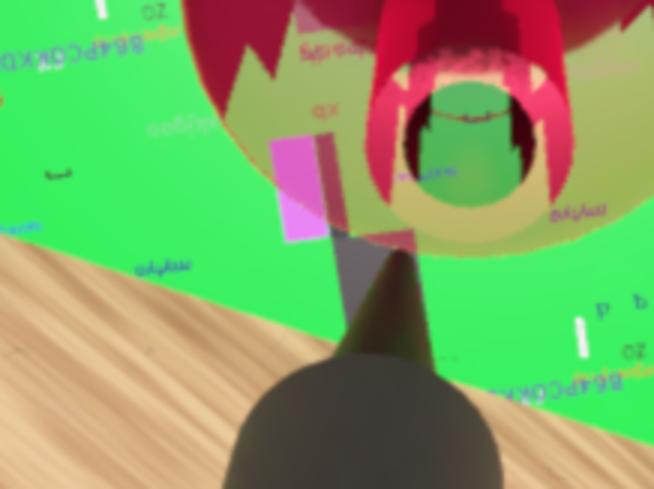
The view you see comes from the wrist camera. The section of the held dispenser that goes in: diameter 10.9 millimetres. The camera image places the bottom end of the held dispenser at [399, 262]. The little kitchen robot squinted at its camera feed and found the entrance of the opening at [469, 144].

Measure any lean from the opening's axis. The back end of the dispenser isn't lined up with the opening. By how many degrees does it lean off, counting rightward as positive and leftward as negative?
-1.7°
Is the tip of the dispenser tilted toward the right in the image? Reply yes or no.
yes
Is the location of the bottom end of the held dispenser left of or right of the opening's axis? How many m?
Left, 0.0052 m
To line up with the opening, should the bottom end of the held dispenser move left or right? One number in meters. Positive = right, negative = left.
0.0052
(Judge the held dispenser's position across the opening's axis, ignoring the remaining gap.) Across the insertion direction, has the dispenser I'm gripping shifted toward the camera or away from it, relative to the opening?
It has shifted toward the camera.
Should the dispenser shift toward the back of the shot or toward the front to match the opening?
Toward the back
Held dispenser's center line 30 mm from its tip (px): [370, 451]
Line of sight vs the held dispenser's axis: 22.9 deg
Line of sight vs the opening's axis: 19.7 deg
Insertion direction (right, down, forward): [0.00, -0.22, 0.98]
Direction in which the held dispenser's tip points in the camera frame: [0.03, -0.22, 0.98]
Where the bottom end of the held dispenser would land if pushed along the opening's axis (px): [410, 129]
